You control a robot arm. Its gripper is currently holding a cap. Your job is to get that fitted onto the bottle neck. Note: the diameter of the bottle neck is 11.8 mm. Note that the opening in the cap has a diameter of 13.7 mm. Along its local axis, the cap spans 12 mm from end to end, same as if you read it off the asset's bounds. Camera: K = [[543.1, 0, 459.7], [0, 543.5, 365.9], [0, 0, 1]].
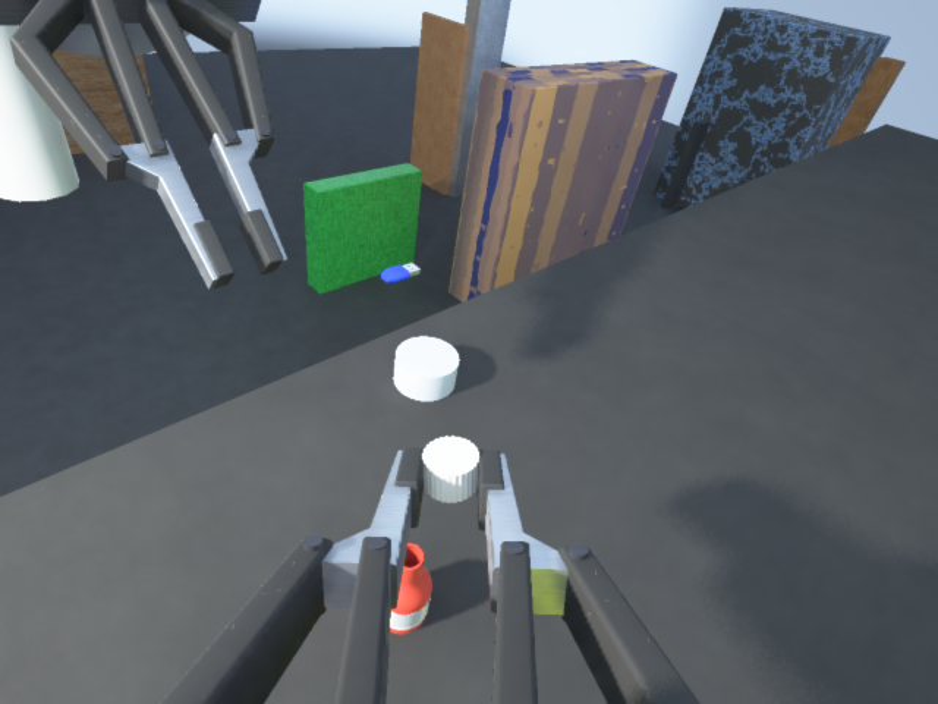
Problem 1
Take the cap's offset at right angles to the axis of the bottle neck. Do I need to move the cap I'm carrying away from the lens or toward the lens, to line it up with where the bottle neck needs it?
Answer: I need to move it away from the lens.
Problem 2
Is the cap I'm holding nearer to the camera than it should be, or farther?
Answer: It's nearer than it should be.
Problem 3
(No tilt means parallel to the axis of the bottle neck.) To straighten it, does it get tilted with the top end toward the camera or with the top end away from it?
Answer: Top toward
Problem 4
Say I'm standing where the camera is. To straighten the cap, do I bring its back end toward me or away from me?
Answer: Toward
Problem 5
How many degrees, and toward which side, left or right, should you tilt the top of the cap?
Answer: 8 degrees, right
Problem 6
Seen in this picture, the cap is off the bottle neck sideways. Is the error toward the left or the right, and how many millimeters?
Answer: Toward the right, 10.0 mm
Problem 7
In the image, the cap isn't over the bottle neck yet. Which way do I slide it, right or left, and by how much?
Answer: Left, 10.0 mm
